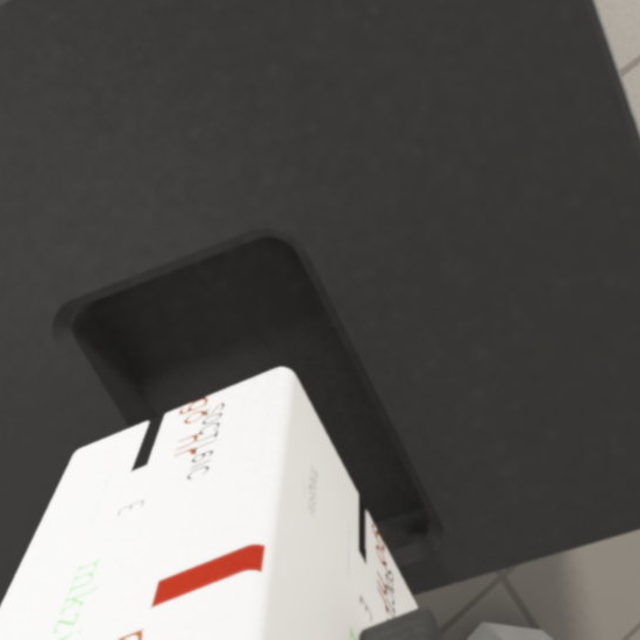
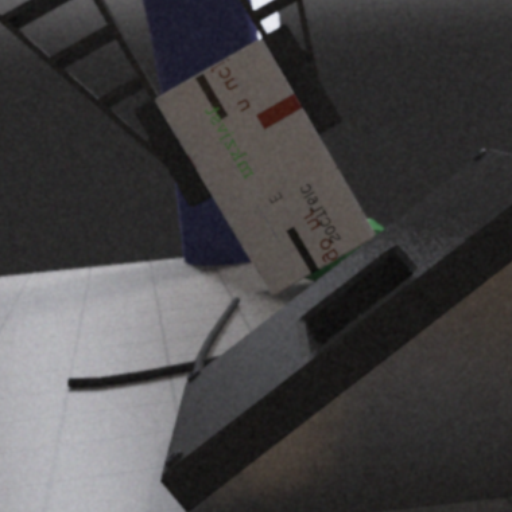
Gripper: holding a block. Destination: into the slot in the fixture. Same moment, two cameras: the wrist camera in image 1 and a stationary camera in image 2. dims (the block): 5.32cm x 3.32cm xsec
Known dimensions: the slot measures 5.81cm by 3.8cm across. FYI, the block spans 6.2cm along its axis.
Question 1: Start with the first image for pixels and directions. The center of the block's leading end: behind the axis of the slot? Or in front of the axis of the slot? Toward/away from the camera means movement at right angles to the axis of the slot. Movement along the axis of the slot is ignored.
Behind
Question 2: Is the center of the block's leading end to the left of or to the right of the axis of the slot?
Right
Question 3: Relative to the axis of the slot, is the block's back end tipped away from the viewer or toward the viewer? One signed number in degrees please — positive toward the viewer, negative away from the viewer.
5
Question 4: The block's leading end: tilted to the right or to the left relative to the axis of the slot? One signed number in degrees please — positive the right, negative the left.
-5
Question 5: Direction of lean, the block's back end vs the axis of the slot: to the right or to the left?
Right
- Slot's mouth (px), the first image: [254, 436]
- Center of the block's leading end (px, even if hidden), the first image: [264, 557]
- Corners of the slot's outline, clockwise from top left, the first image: [54, 320], [282, 233], [439, 543], [231, 606]
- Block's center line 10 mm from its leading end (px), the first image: [259, 601]
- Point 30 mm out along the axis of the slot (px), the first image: [208, 560]
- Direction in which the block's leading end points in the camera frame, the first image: [-0.07, -0.38, 0.92]
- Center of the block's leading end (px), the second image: [320, 254]
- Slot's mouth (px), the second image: [353, 296]
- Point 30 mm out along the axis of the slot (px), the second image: [292, 220]
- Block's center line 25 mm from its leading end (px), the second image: [277, 181]
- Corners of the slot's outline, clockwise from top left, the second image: [300, 317], [392, 247], [413, 272], [307, 355]
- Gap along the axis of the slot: 17.9 mm
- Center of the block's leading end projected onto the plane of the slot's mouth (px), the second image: [357, 301]
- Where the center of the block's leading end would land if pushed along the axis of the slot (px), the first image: [286, 484]
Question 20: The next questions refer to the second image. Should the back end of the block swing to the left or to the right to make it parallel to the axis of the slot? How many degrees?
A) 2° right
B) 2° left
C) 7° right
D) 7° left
D
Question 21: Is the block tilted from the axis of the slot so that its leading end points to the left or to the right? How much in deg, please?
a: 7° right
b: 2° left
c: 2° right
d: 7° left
d
